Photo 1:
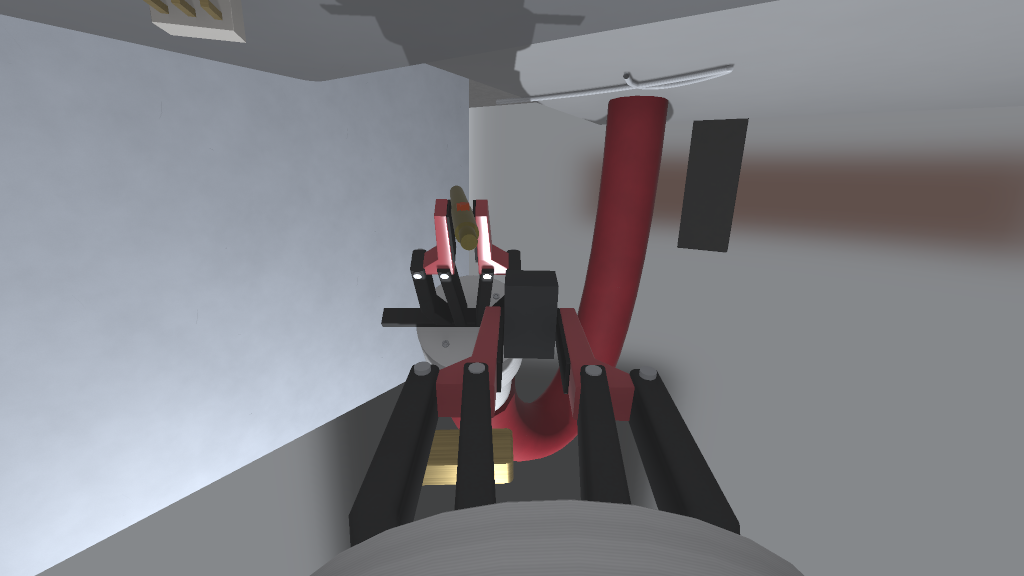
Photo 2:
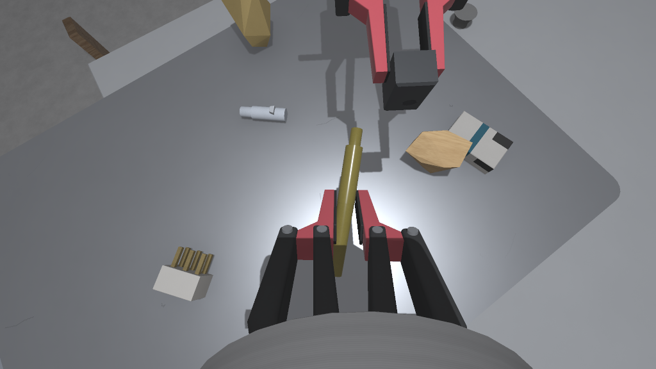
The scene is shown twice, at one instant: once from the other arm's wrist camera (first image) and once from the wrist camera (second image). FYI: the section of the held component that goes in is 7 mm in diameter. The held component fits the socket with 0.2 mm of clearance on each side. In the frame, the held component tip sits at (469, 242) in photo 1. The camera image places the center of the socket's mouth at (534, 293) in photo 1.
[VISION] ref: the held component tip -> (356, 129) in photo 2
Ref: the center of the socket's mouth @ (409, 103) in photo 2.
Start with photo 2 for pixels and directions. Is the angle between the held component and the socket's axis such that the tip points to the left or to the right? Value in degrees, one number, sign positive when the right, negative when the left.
11
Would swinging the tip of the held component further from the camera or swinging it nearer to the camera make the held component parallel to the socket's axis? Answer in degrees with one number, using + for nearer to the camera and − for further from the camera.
0
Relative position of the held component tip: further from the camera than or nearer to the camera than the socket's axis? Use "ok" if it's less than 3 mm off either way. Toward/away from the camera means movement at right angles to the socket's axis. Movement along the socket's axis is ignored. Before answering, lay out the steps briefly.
Photo 2: tip at (356, 129), socket at (409, 103)
Photo 1: tip at (469, 242), socket at (534, 293)
Let g be the gap along the axis, d the offset away from photo 2's camera, and s the offset to the right in photo 2
s ≈ -29.6 mm
In photo 2 it looks 10.1 mm out along the axis: 0.93 g + 0.37 d + 0.04 s = 10.1
In photo 1 it looks 22.4 mm out along the axis: 0.42 g + 0.86 d - 0.28 s = 22.4
Solving: g = 7.0 mm, d = 13.0 mm
So: Further
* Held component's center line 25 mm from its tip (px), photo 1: (464, 223)
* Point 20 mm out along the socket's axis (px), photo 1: (533, 274)
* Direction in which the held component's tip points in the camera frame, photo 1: [0.18, 0.44, -0.88]
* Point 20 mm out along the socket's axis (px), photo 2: (412, 140)
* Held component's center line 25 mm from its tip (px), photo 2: (350, 170)
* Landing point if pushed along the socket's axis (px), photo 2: (356, 118)
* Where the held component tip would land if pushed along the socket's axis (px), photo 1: (467, 247)
